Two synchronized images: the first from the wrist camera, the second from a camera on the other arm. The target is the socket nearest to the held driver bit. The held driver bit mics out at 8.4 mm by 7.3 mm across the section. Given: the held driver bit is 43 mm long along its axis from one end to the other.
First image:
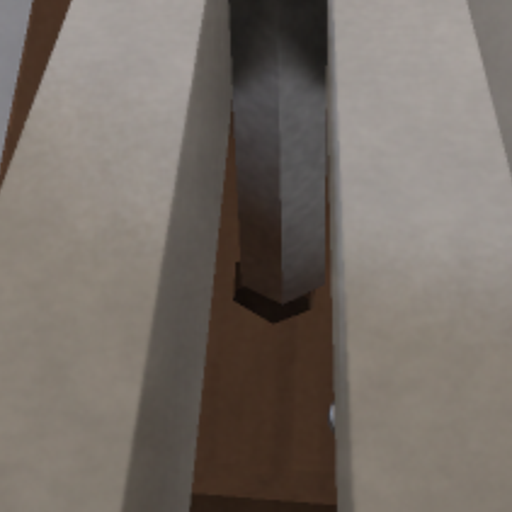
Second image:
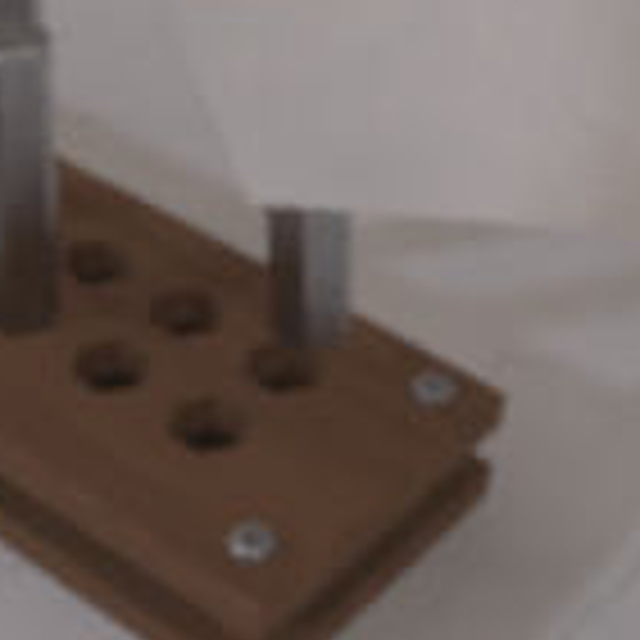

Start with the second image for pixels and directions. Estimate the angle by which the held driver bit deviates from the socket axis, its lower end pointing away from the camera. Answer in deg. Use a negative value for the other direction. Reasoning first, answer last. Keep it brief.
If it were straight, the held driver bit would be seen about 51° from end-on
It's seen about 45° from end-on
Its top leans 51 - 45 = 6° towards the camera, so its lower end points away from the camera
So: 6
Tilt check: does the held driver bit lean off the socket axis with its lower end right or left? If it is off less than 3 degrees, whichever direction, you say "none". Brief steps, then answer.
Lower end at [311, 328]
10 mm back along its center line: [310, 252]
If it were straight, that would be at [318, 245]
The difference has a component of 8.0 px left
At about 10.69 px/mm, that's 8.0 / 10.69 = 0.7 mm
Its top leans asin(0.7 / 10) = 4° that way, so its lower end points right
So: right
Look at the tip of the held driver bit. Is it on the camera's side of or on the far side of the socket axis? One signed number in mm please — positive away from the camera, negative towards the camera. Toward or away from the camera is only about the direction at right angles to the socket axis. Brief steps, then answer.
The second image: lower end at [311, 328], socket at [282, 366]
The first image: lower end at [283, 268], socket at [274, 285]
Let g be the gap along the axis, d the offset away from the second image's camera, and s the offset to the right in the second image
s ≈ 2.5 mm
In the second image it looks 3.9 mm out along the axis: 0.76 g + 0.65 d - 0.01 s = 3.9
In the first image it looks 0.5 mm across the axis (right is positive): 0.74 d + 0.67 s = 0.5
Solving: g = 6.5 mm, d = -1.6 mm
So: -1.6
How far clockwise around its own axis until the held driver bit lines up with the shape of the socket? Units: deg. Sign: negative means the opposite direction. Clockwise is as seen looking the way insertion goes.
1
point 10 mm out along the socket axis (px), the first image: [287, 218]
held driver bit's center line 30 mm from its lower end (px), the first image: [279, 29]
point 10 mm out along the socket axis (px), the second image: [288, 288]
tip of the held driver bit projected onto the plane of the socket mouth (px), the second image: [306, 379]
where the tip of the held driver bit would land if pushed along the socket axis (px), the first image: [274, 312]
